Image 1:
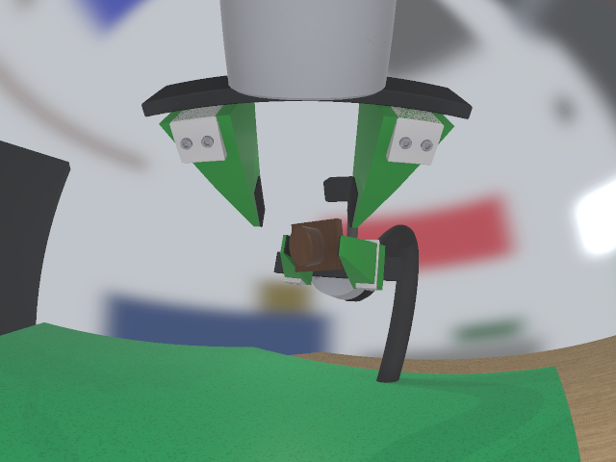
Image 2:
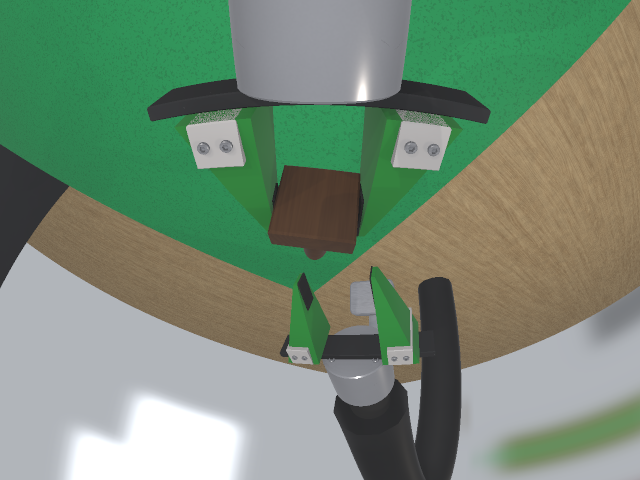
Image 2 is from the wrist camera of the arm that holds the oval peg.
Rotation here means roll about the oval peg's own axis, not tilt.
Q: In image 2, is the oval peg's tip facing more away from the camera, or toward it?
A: Away

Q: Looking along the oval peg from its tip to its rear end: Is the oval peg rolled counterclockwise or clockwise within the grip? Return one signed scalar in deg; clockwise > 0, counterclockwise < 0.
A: -7

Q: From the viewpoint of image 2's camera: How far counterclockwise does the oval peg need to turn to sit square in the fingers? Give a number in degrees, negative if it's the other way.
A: 7

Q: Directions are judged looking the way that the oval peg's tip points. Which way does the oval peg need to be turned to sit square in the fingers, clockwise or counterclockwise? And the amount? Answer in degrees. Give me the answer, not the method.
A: 7 deg counterclockwise

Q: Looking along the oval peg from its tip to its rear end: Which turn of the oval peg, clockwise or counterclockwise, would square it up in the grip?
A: Clockwise
